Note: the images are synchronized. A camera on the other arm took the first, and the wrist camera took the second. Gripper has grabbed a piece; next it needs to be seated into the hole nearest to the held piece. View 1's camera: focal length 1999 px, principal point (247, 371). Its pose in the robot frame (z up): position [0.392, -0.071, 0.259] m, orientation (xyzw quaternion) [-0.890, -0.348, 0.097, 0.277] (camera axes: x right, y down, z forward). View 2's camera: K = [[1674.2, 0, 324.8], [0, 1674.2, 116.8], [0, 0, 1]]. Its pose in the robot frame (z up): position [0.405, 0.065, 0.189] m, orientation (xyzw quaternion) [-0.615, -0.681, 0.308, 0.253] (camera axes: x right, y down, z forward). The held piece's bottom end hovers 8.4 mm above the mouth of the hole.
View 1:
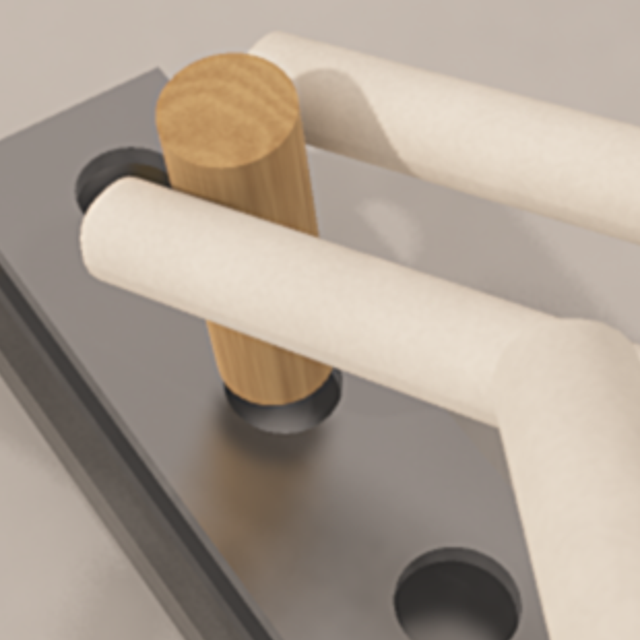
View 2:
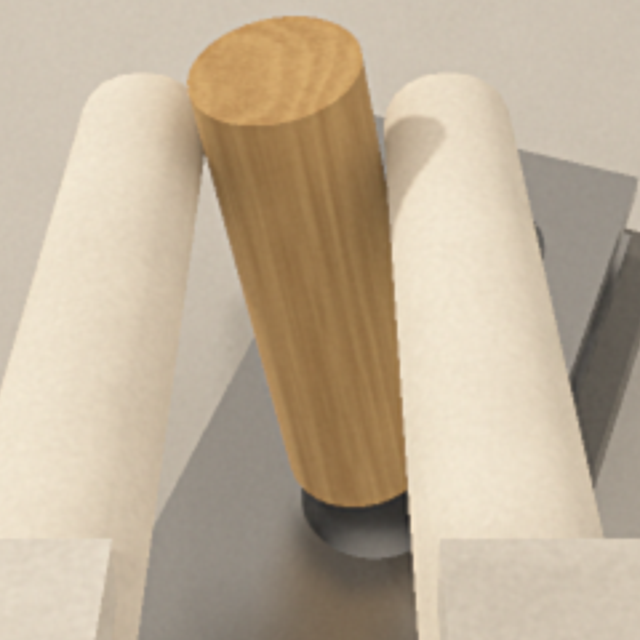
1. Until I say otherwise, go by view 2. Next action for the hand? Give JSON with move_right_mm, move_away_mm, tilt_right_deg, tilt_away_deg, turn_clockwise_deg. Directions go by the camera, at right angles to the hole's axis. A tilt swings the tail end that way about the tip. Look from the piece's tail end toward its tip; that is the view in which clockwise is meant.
{"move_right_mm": 1.3, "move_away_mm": -0.7, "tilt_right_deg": 7, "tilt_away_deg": -4, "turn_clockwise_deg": 0}
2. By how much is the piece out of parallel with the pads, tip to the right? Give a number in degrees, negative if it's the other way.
9
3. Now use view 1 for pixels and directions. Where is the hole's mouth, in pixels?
(283, 382)
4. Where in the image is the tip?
(276, 352)
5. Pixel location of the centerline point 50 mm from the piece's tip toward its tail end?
(231, 131)
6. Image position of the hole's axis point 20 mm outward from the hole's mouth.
(288, 298)
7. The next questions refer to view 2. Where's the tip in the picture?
(361, 447)
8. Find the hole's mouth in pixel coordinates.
(374, 494)
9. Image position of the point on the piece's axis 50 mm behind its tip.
(282, 103)
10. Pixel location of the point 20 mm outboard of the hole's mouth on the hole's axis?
(371, 387)
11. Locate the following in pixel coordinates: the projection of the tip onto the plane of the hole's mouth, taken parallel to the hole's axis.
(362, 489)
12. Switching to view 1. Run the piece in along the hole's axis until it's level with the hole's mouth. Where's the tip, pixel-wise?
(274, 386)
